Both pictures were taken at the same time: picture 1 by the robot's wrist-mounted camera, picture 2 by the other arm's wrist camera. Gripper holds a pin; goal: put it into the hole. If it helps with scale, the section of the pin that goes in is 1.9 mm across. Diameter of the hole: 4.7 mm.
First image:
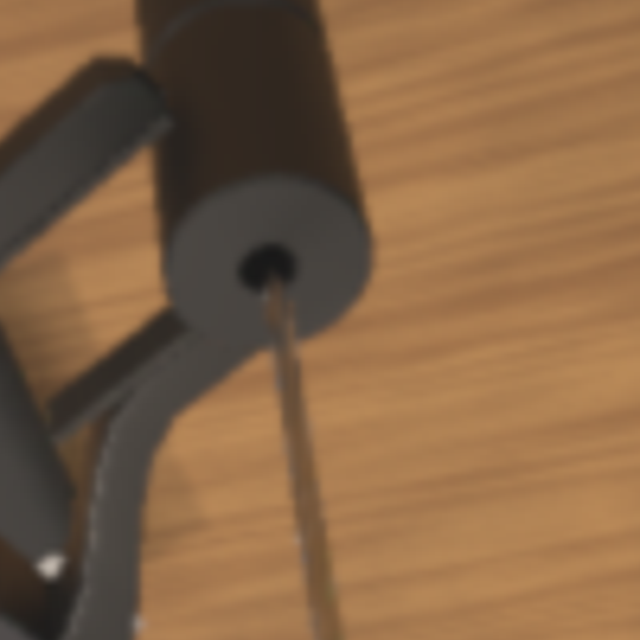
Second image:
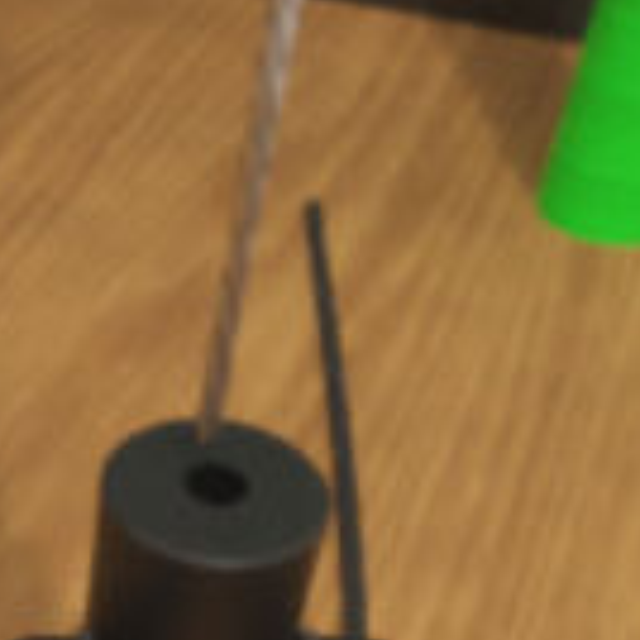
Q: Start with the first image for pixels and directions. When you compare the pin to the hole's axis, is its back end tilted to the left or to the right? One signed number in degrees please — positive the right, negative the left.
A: 0
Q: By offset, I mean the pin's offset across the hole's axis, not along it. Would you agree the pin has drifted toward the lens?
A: Yes
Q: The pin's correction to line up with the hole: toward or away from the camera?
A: Away
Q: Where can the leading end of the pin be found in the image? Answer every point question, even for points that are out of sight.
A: [272, 271]
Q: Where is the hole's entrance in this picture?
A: [268, 269]
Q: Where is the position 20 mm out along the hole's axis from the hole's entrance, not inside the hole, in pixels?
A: [295, 435]
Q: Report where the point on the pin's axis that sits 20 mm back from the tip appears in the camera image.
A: [298, 443]
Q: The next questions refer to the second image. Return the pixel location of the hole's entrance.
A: [215, 484]
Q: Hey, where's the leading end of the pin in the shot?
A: [203, 452]
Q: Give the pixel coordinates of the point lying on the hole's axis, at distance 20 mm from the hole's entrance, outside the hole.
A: [260, 242]
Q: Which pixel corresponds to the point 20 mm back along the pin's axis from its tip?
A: [248, 204]
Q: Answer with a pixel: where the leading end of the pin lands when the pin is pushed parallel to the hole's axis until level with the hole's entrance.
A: [199, 476]
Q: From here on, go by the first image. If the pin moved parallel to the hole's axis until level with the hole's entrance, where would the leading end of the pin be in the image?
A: [269, 254]
